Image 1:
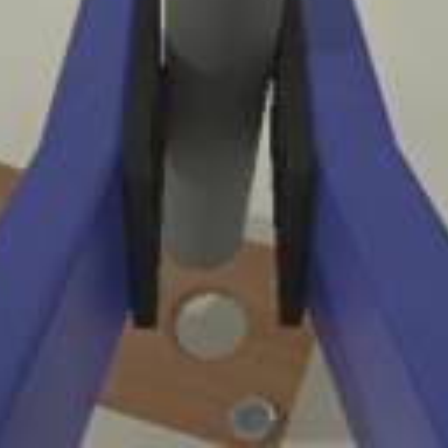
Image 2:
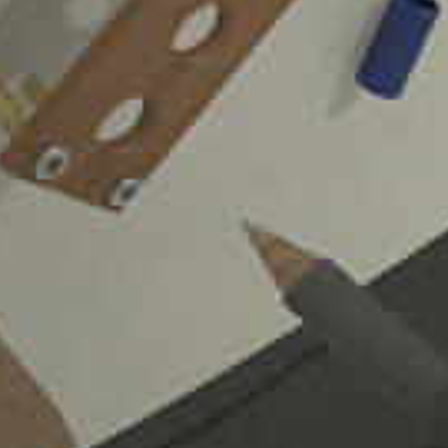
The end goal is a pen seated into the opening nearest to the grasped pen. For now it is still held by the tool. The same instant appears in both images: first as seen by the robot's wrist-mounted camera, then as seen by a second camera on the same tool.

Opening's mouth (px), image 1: (210, 324)
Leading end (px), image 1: (198, 269)
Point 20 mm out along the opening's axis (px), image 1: (200, 308)
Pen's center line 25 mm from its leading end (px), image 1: (204, 202)
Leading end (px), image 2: (242, 220)
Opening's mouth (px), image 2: (128, 127)
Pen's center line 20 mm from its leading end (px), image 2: (331, 304)
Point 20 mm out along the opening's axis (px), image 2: (201, 201)
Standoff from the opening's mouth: 0.0253 m
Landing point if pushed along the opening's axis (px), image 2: (148, 127)
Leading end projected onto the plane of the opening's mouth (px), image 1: (210, 294)
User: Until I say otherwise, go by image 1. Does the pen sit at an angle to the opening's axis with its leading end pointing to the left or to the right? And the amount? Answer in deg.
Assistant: 6° left
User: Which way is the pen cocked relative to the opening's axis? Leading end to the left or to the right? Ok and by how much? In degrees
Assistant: 6° left
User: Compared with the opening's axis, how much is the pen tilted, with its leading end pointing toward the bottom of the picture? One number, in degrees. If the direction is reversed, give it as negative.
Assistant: 10
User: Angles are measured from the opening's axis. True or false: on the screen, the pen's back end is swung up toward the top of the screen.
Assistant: True
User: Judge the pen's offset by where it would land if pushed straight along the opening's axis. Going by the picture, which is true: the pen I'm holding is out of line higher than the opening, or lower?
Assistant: higher
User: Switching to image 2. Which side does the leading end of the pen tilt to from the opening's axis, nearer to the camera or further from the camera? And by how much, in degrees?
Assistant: 12° nearer
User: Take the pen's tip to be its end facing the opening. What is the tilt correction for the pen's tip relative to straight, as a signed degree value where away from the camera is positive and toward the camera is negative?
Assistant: +12°
